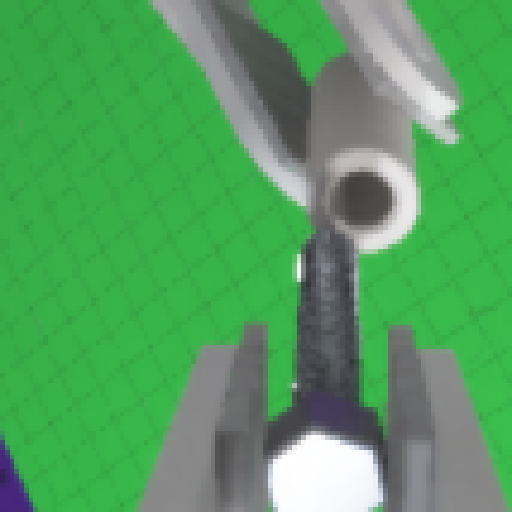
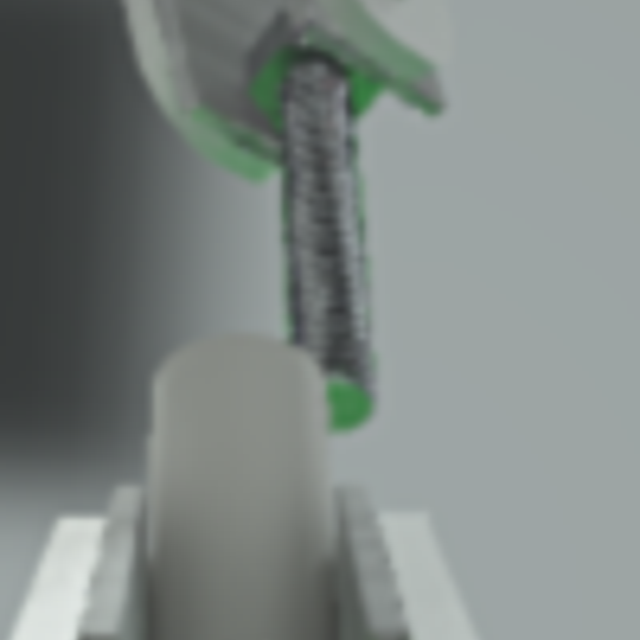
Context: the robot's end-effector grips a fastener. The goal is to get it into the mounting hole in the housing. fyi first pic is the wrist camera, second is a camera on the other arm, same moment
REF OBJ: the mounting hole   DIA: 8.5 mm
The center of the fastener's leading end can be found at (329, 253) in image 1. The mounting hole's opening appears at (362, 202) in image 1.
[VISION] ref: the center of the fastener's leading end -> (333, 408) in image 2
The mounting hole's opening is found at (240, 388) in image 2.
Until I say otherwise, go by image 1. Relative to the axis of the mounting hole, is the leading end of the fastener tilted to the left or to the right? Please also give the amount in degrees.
0°
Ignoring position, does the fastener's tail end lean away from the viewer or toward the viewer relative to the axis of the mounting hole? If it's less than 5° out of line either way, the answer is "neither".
neither
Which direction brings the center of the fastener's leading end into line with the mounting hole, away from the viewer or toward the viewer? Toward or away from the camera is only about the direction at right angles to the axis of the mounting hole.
Toward
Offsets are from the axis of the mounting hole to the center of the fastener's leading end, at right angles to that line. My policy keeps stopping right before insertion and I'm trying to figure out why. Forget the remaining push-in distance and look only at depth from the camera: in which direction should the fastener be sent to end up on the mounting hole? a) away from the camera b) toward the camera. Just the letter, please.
b
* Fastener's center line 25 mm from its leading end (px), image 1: (327, 351)
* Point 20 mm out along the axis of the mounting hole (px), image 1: (364, 274)
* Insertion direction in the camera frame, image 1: [0.01, -0.56, 0.83]
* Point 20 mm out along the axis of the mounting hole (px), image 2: (238, 229)
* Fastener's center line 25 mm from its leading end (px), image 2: (322, 213)
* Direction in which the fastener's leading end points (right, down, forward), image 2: [0.02, 0.83, -0.56]
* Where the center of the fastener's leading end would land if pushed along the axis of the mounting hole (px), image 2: (333, 409)
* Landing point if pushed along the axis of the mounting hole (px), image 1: (329, 253)
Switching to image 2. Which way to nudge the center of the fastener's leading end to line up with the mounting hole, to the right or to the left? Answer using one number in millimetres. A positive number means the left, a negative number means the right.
8.1
